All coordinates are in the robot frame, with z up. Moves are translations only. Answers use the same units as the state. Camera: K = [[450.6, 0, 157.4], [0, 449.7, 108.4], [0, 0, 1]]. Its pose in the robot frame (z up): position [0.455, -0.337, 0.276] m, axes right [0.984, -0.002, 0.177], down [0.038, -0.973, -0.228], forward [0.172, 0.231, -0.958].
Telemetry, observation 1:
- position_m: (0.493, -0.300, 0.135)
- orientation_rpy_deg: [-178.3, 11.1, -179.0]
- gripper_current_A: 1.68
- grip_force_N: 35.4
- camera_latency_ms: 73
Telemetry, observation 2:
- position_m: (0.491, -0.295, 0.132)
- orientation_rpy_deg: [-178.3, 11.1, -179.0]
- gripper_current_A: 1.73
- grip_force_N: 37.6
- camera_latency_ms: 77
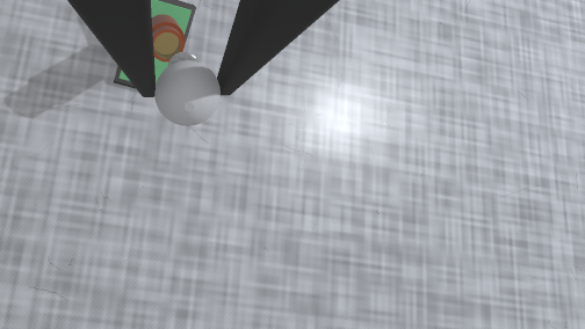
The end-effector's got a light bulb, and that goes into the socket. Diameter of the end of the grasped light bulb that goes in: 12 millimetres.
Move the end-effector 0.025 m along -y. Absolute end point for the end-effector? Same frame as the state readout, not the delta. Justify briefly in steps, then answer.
Now at (0.491, -0.295, 0.132)
Move by (0.000, -0.025, 0.000)
x: 0.491 + 0.000 = 0.491
y: -0.295 - 0.025 = -0.320
z: 0.132 + 0.000 = 0.132
Final answer: (0.491, -0.320, 0.132)

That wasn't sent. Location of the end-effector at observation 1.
(0.493, -0.300, 0.135)
